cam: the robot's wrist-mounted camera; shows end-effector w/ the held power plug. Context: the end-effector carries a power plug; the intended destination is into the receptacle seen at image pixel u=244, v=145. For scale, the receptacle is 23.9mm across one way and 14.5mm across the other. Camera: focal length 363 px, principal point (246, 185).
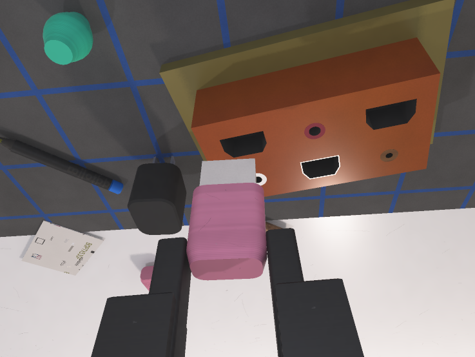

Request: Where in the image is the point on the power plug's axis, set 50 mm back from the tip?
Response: (226, 269)

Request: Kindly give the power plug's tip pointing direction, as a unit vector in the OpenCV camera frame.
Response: [-0.01, -0.75, 0.67]

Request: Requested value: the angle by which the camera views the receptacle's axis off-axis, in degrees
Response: 42°

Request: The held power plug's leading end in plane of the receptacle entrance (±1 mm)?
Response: No

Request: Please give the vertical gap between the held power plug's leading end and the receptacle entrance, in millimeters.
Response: 31.7 mm

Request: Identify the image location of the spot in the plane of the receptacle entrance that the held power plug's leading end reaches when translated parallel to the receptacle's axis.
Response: (231, 125)

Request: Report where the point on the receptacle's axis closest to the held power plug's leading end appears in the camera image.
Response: (244, 190)

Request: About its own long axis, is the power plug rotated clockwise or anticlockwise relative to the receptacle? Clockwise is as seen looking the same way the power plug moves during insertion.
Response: Clockwise

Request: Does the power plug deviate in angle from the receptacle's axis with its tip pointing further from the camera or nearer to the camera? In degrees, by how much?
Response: 0°

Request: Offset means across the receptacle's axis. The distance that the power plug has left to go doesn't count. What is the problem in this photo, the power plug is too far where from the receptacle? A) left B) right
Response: A

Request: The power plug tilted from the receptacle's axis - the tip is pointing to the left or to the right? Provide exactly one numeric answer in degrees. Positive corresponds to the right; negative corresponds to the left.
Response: 0

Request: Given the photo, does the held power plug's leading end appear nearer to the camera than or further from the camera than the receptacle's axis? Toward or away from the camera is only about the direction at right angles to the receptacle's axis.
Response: Nearer

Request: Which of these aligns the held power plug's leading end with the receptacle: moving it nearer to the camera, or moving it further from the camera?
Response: Further
